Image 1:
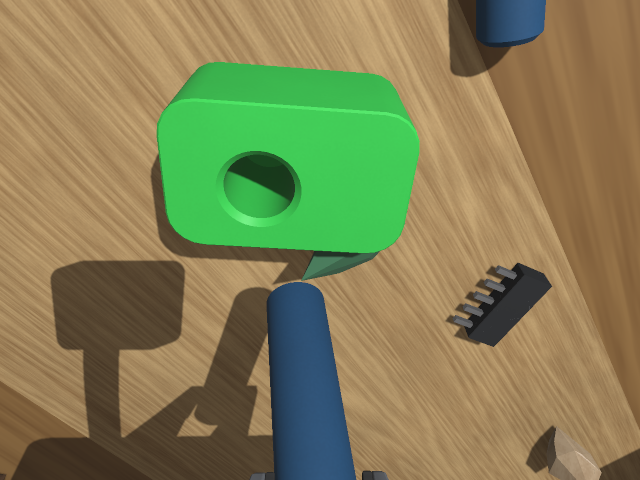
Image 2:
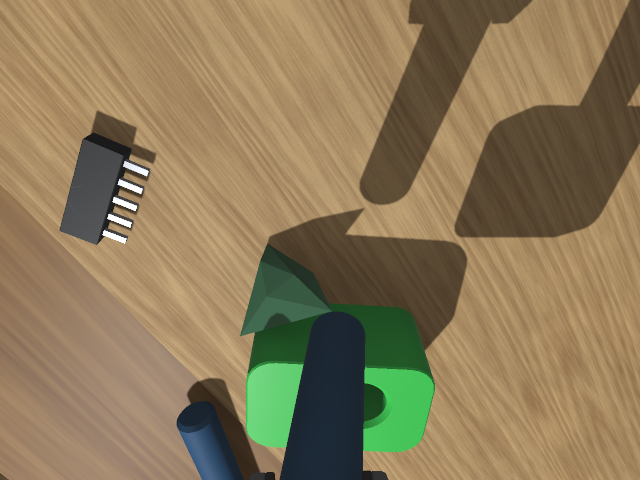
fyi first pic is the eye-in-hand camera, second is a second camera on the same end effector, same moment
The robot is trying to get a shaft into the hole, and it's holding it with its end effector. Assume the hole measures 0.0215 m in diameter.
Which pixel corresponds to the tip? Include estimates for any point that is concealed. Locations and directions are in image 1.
[294, 298]
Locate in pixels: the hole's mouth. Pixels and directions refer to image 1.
[258, 190]
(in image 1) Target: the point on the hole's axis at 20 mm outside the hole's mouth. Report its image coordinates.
[251, 226]
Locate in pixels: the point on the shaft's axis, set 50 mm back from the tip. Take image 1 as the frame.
[310, 437]
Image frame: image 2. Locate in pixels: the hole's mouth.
[360, 406]
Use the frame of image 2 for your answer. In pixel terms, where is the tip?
[338, 332]
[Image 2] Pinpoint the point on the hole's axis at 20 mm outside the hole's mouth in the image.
[365, 449]
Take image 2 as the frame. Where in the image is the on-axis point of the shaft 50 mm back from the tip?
[325, 440]
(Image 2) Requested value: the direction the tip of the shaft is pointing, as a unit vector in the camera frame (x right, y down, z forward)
[0.10, -0.38, 0.92]
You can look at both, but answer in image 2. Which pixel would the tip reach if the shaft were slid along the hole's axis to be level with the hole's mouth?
[337, 326]
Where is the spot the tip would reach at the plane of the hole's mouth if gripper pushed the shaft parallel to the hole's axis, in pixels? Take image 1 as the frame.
[295, 293]
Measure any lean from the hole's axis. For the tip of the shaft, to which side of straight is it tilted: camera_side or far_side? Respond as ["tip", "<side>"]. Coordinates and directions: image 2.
["tip", "far_side"]
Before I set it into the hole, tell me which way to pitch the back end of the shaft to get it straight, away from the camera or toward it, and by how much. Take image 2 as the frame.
Away from the camera by 5°
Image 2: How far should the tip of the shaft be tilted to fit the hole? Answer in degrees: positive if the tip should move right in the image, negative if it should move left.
-6°
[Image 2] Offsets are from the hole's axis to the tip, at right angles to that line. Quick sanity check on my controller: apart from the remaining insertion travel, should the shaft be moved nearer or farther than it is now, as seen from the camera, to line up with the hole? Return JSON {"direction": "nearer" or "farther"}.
{"direction": "farther"}
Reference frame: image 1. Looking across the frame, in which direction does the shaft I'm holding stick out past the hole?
To the right.
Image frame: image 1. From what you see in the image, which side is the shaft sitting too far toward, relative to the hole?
The right
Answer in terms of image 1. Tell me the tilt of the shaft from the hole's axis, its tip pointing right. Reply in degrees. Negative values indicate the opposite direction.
-7
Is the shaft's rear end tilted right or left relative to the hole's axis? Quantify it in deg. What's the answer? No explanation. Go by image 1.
Right, 7°
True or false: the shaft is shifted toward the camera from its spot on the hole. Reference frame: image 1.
False
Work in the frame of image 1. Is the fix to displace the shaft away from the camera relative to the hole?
No
